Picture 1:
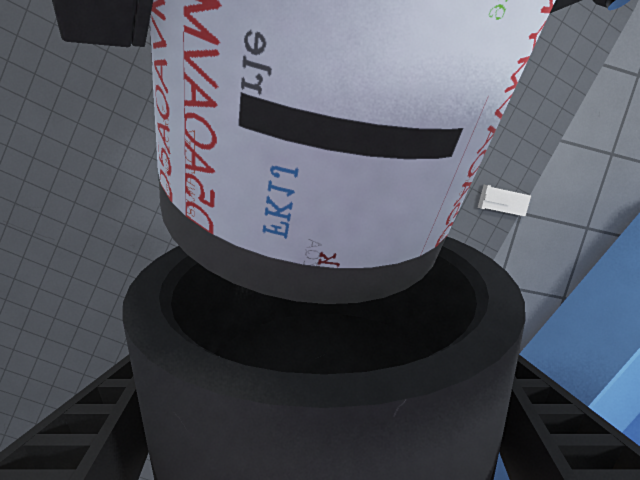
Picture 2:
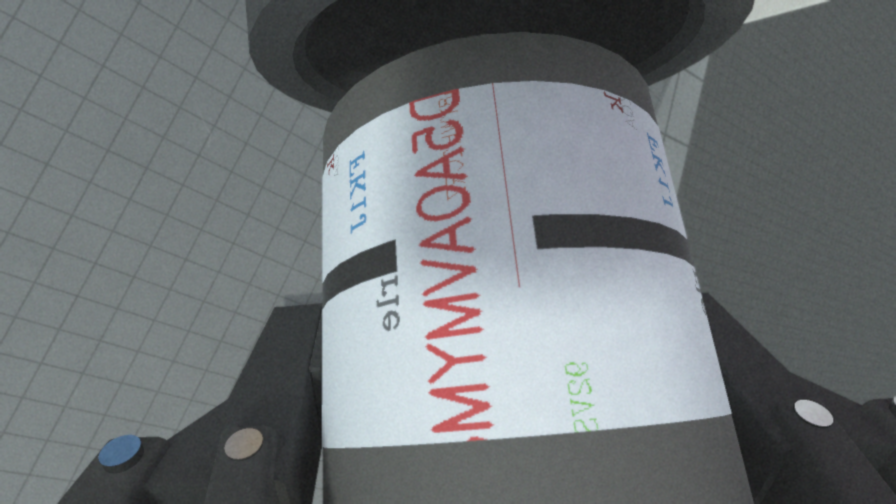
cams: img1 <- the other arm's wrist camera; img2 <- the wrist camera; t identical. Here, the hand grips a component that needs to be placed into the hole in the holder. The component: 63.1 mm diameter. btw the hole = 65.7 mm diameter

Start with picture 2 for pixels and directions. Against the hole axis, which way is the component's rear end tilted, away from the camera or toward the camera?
toward
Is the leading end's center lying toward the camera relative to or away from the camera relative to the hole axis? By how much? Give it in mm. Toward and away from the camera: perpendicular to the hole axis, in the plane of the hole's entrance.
8.8 mm away
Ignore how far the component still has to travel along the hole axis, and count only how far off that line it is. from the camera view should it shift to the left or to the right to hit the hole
to the right
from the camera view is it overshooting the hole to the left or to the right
to the left
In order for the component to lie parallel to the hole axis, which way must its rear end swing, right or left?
left
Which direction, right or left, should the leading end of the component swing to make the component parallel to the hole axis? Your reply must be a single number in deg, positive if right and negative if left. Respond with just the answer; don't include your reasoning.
2.8
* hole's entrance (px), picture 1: (323, 271)
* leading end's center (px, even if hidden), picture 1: (305, 210)
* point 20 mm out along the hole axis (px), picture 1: (323, 184)
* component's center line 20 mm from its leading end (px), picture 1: (321, 130)
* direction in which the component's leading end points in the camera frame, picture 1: [-0.19, 0.80, 0.58]
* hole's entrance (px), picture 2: (491, 65)
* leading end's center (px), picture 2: (483, 141)
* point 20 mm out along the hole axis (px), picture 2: (498, 174)
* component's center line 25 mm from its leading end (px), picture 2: (498, 258)
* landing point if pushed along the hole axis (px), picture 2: (479, 82)
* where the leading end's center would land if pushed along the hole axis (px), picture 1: (306, 257)
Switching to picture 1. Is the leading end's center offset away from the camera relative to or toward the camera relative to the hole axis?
away
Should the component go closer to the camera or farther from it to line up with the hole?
Closer
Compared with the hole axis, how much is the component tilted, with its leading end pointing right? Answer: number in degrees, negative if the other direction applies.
-10.4
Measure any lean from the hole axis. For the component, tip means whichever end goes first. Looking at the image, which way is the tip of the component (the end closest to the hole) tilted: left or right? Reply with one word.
left
